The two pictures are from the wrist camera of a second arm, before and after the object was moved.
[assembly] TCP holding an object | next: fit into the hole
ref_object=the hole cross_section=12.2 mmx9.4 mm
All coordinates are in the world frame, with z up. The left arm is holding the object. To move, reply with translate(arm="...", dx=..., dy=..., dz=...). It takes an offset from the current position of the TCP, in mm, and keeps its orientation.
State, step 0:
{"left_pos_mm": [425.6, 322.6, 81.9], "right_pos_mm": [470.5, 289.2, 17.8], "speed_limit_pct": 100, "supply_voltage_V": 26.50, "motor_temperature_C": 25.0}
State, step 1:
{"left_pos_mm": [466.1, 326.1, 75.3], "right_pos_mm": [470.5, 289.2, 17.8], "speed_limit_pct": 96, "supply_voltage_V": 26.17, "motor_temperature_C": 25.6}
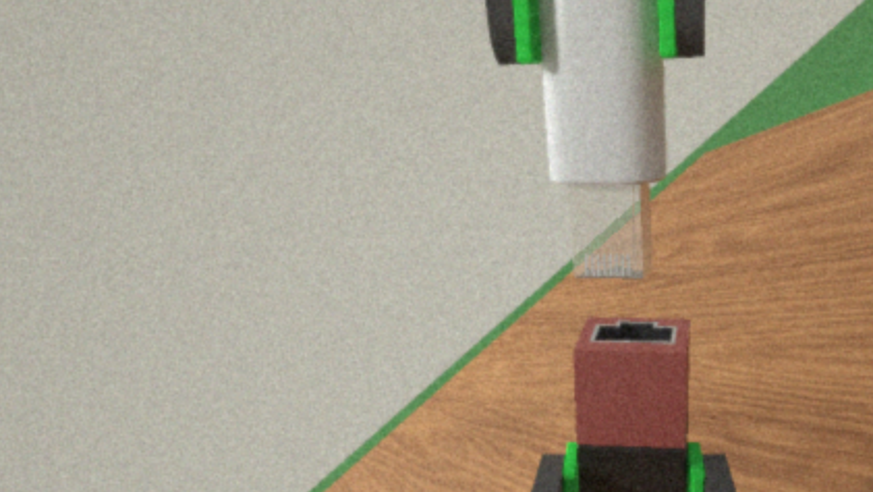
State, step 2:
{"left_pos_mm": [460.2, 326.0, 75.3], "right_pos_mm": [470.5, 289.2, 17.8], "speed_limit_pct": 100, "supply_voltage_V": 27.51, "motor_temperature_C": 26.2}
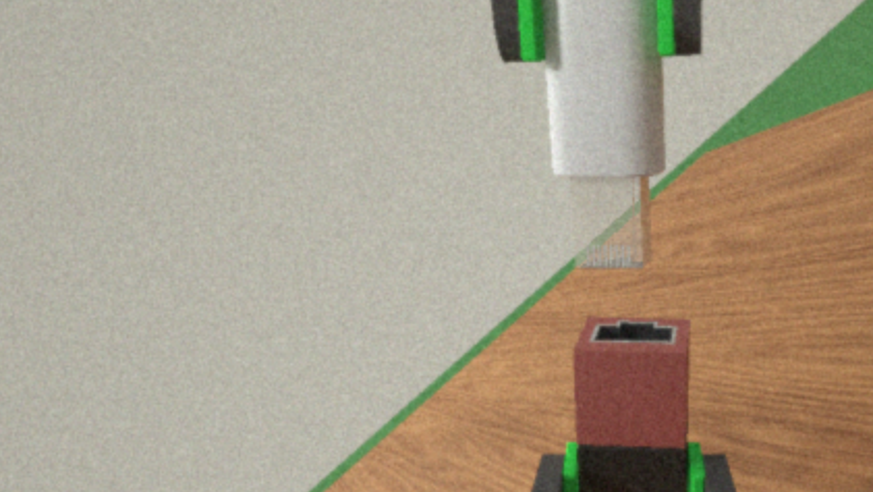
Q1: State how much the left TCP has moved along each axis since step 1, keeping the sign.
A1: [-5.9, -0.1, 0.0]

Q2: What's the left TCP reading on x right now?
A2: 460.2

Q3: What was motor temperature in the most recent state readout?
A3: 26.2 C
